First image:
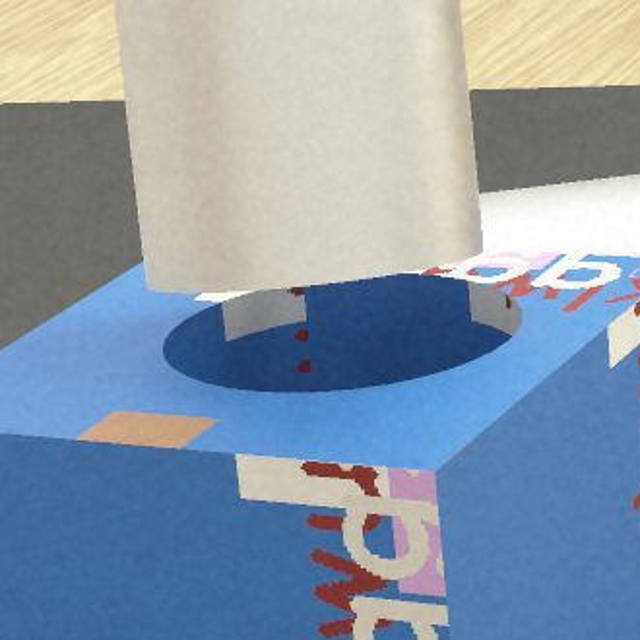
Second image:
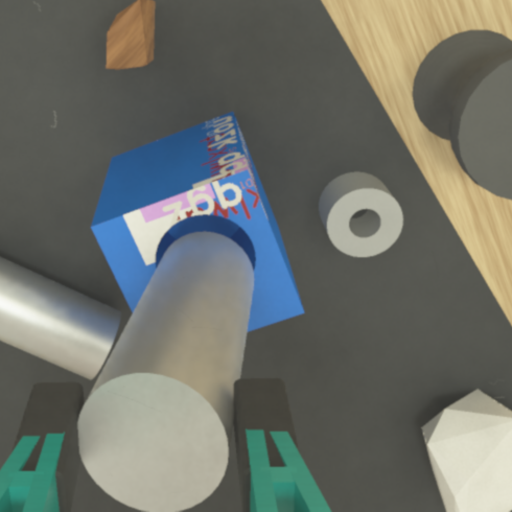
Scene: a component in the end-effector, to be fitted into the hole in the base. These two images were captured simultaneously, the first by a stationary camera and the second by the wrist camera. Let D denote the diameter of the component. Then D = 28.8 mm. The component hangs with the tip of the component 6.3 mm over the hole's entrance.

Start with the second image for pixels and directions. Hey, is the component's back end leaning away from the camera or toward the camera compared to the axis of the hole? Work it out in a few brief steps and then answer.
Tip at (206, 277)
50 mm back along its center line: (178, 362)
If it were straight, that would be at (212, 388)
The difference has a component of 24.7 px toward the camera
At about 3.66 px/mm, that's 24.7 / 3.66 = 6.7 mm
Its back end leans asin(6.7 / 50) = 8° that way, so its tip points away from the camera
=> Toward
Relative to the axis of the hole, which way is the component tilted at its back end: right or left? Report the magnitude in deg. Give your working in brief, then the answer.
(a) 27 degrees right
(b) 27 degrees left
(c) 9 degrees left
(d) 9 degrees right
Tip at (206, 277)
50 mm back along its center line: (178, 362)
If it were straight, that would be at (212, 388)
The difference has a component of 33.1 px left
At about 4.36 px/mm, that's 33.1 / 4.36 = 7.6 mm
Its back end leans asin(7.6 / 50) = 9° that way, so its tip points right
=> c
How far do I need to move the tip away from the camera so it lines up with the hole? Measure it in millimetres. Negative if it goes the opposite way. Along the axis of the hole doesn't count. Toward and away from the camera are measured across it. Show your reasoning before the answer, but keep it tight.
The second image: tip at (206, 277), hole at (205, 260)
The first image: tip at (315, 267), hole at (342, 330)
Let g be the gap along the axis, d the offset away from the second image's camera, and s the offset to the right in the second image
s ≈ -0.1 mm
In the second image it looks 5.0 mm out along the axis: 0.48 g + 0.88 d = 5.0
In the first image it looks 5.5 mm out along the axis: 0.95 g - 0.22 d - 0.23 s = 5.5
Solving: g = 6.3 mm, d = 2.3 mm
=> -2.3
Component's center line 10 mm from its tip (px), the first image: (302, 150)
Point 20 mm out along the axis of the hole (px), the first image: (319, 104)
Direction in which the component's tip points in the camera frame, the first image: [0.11, 0.98, 0.18]
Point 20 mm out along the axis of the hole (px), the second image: (207, 295)
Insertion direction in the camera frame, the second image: [0.01, -0.31, 0.95]
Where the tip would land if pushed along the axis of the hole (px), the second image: (205, 267)
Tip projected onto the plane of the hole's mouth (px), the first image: (322, 337)
